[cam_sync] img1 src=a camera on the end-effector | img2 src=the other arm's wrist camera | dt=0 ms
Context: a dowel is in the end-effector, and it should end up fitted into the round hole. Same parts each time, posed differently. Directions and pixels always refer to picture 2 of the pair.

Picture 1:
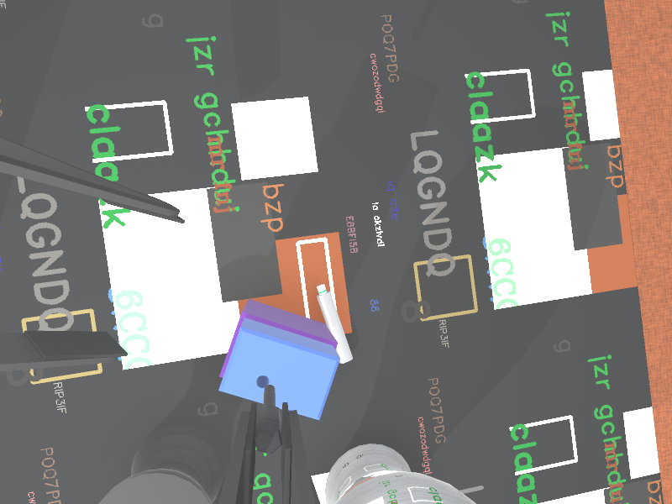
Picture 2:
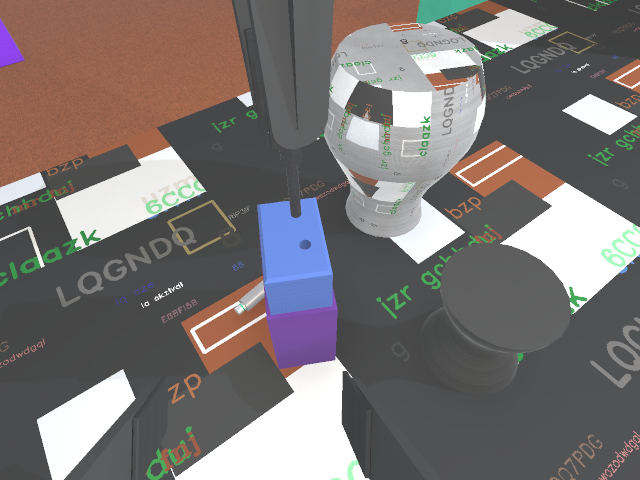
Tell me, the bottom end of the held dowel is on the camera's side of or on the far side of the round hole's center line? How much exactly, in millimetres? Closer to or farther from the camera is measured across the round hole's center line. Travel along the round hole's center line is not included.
2.4 mm to the far side
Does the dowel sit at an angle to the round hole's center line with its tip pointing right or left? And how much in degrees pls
0°
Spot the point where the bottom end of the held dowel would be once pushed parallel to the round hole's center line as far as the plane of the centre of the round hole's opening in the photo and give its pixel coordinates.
(298, 241)
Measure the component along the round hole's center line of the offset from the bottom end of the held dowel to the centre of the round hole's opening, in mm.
19.5

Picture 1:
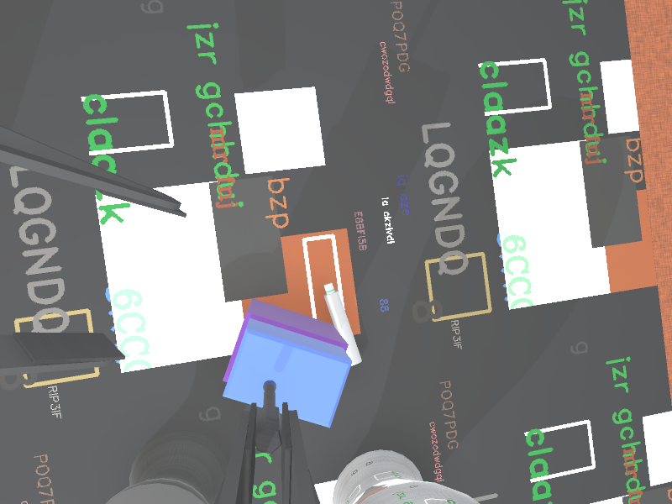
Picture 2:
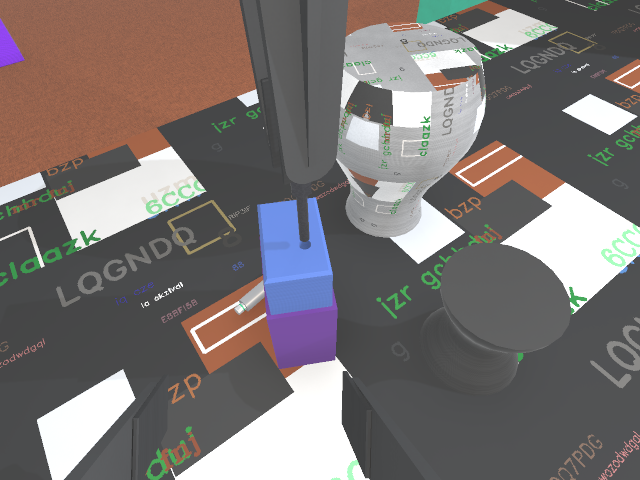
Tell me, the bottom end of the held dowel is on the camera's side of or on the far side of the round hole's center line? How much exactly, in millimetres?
0.0 mm
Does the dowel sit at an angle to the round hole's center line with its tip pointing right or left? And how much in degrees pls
0°
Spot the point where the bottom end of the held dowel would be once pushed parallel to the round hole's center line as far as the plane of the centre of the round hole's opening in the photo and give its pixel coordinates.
(304, 244)
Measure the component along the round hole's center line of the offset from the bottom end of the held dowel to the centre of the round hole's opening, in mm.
4.9

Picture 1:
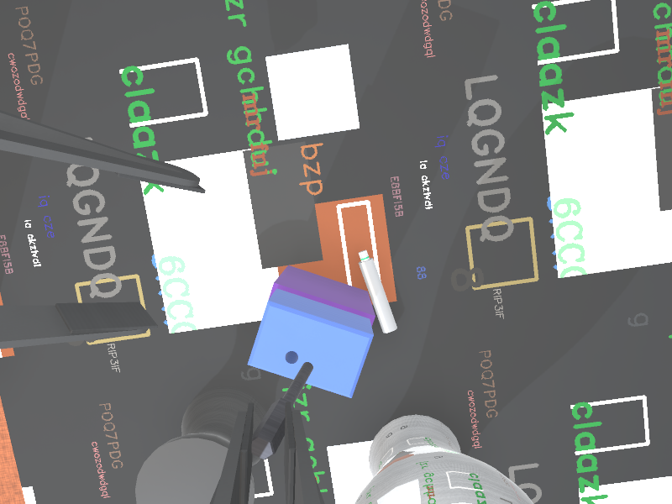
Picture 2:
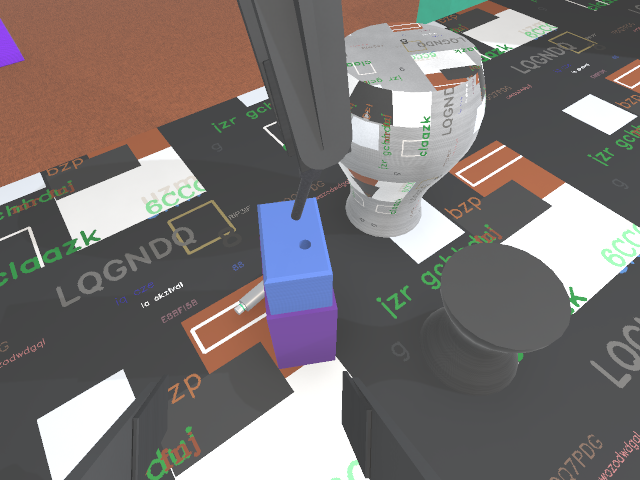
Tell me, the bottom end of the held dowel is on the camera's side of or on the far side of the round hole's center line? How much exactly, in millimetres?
7.6 mm to the far side
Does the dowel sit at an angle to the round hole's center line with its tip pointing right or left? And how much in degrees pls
13° left
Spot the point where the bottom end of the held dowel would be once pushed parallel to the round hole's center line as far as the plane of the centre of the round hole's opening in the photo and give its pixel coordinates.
(297, 233)
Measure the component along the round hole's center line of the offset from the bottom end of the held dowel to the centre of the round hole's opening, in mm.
12.4

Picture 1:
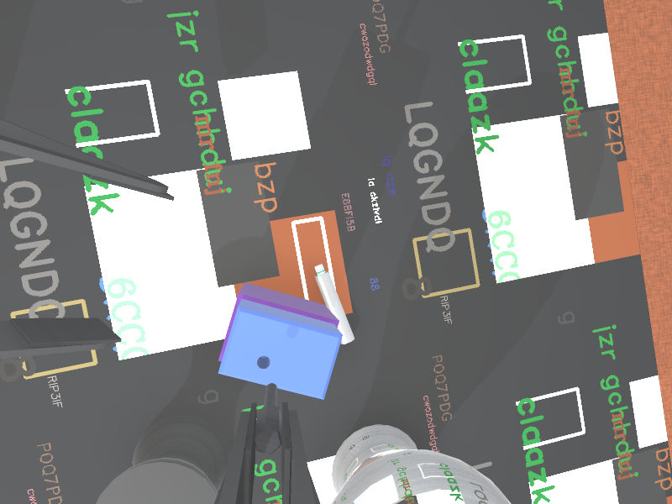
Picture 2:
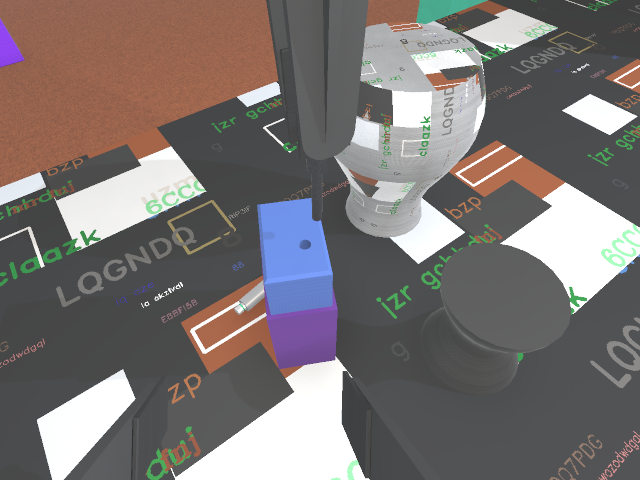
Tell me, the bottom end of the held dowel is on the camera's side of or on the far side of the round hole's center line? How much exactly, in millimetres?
6.5 mm to the far side
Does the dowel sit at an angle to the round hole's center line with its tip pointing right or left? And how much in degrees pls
1° left
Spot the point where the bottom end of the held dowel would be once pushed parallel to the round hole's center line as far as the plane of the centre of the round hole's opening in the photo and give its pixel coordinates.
(317, 233)
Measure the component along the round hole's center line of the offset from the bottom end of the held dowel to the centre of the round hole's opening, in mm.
11.8

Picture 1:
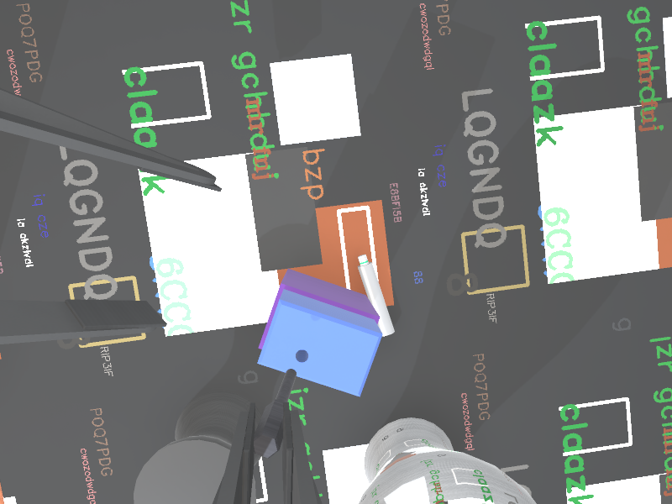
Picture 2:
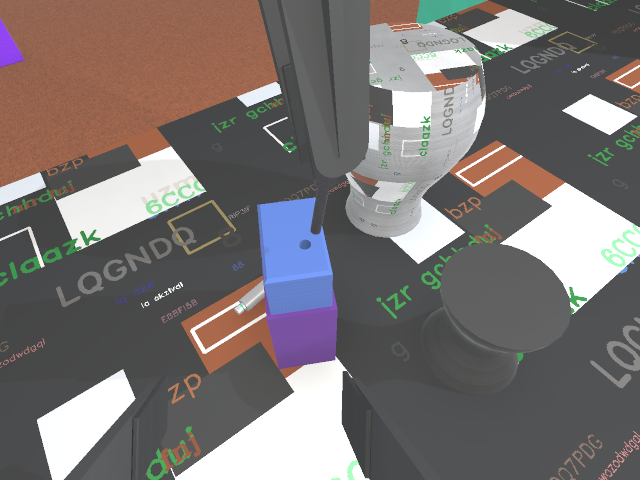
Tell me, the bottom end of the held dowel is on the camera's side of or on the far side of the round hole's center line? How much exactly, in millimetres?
2.3 mm to the camera's side
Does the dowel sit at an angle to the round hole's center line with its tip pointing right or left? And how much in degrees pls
7° left
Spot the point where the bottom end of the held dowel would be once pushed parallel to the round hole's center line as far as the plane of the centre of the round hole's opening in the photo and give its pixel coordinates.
(316, 247)
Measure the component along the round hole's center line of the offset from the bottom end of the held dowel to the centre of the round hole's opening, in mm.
12.8

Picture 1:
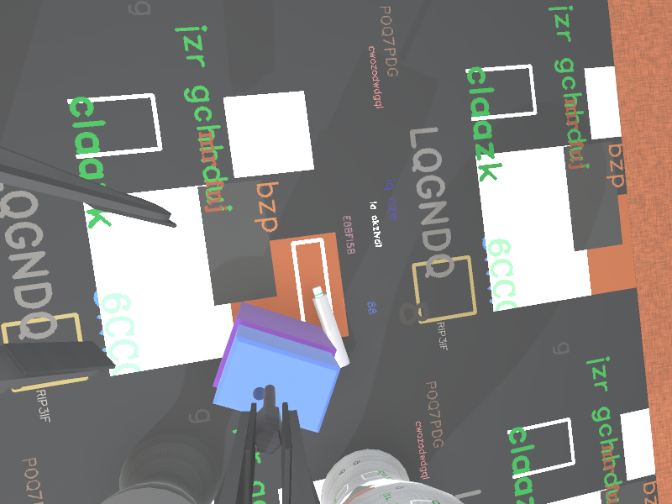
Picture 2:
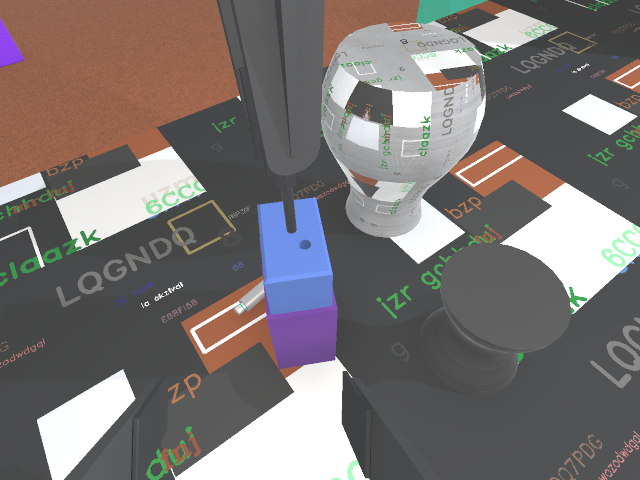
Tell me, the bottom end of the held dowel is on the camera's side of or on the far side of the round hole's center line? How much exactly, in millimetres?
2.4 mm to the far side
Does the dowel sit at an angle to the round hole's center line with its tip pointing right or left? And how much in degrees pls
0°
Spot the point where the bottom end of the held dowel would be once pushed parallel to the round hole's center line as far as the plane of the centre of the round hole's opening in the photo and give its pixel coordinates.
(292, 241)
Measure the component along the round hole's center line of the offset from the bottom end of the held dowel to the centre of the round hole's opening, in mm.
9.2
